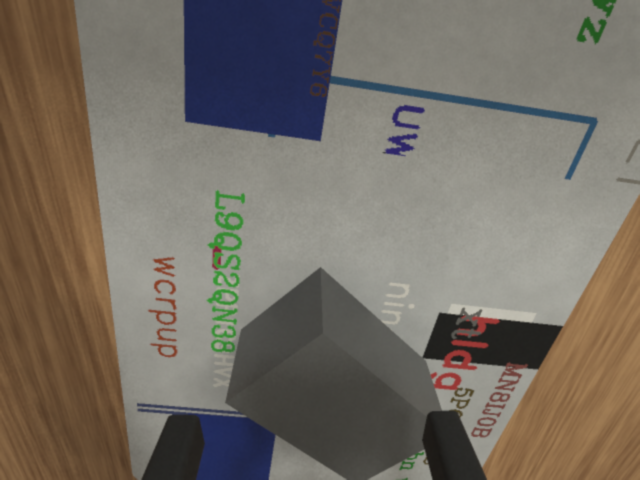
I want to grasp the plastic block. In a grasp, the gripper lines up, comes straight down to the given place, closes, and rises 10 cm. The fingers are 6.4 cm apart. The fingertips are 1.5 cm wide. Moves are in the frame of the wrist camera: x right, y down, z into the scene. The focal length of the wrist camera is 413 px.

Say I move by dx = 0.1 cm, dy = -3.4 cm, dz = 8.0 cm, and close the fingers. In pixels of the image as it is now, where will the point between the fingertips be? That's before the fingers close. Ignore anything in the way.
(318, 283)

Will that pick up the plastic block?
No.

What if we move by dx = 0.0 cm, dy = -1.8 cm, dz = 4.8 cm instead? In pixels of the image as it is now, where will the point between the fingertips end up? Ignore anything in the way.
(315, 330)

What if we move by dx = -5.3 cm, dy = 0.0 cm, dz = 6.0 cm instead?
(194, 365)
